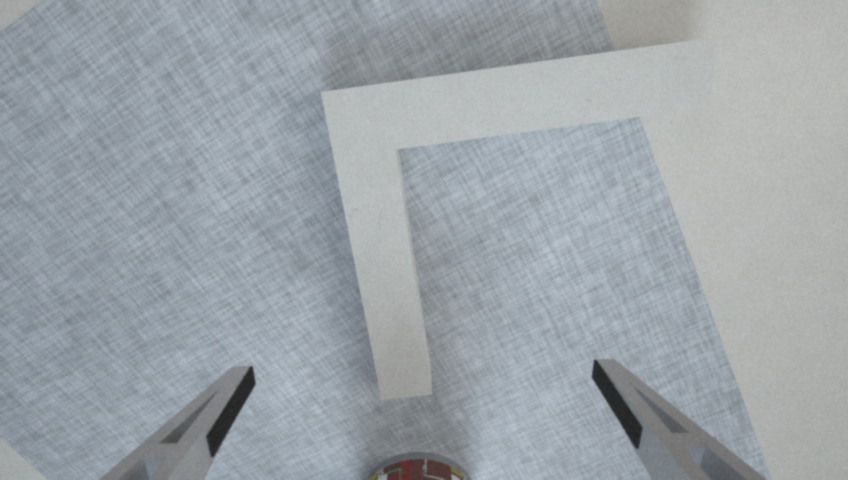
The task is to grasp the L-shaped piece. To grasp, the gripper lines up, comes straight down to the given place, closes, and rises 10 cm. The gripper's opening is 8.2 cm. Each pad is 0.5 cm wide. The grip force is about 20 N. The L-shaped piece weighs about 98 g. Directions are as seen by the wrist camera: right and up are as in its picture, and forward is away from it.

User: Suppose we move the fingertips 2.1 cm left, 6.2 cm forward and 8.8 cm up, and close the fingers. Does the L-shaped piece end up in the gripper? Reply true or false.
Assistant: false

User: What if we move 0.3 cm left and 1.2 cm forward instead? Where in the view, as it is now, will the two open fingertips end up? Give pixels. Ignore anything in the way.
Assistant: (262, 360) and (564, 354)

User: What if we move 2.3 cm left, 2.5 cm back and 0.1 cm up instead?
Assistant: (71, 416) and (523, 407)

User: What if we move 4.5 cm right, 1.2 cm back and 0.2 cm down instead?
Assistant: (443, 403) and (827, 396)
